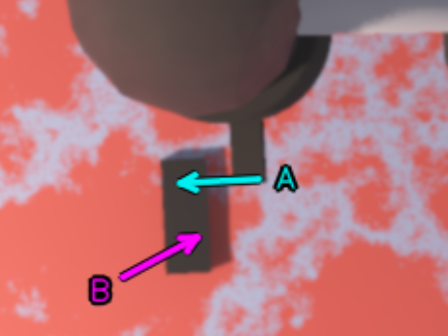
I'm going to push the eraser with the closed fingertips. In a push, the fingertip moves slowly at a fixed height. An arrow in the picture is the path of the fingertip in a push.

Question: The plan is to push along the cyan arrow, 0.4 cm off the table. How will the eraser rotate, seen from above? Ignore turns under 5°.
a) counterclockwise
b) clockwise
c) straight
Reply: a
